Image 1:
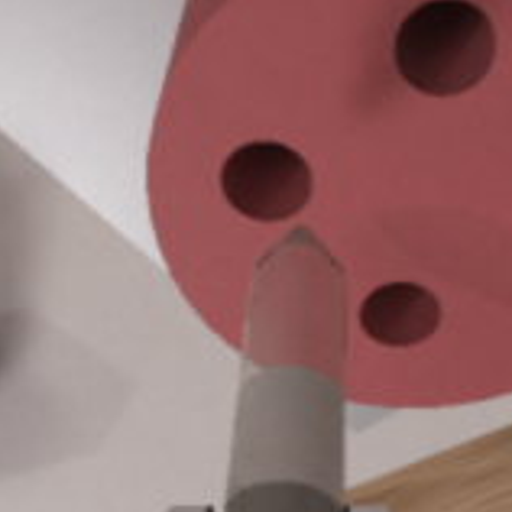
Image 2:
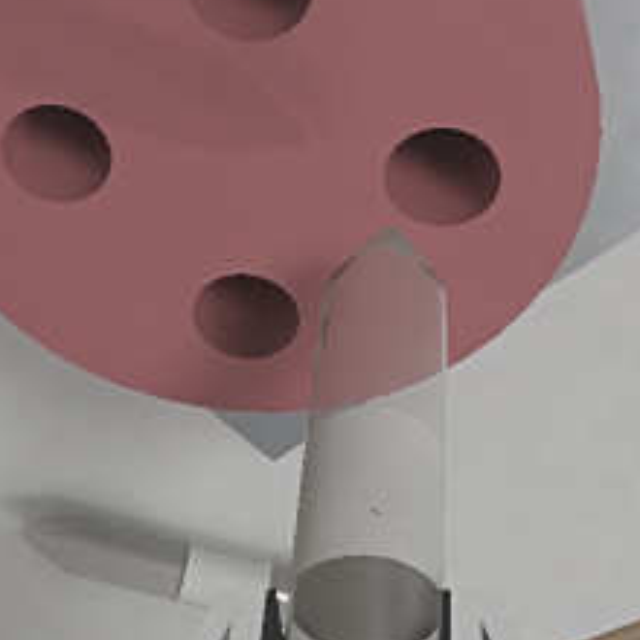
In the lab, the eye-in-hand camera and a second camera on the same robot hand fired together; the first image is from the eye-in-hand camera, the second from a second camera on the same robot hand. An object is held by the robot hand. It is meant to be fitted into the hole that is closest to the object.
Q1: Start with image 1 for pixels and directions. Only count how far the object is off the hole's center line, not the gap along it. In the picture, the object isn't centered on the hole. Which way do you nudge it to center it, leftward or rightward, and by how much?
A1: Leftward, 7.1 mm
